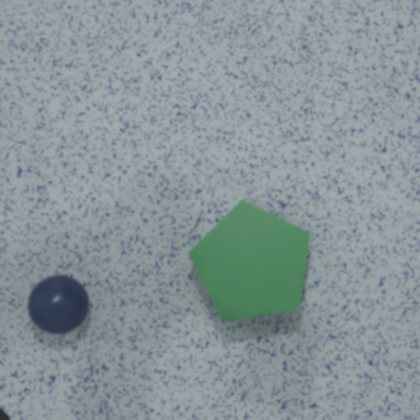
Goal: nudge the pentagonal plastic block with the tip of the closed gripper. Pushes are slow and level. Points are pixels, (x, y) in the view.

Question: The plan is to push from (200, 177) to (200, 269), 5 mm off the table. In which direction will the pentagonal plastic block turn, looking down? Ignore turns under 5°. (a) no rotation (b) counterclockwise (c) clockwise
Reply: b

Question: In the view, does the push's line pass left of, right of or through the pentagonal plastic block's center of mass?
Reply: Left of it

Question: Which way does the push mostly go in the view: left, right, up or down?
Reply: down
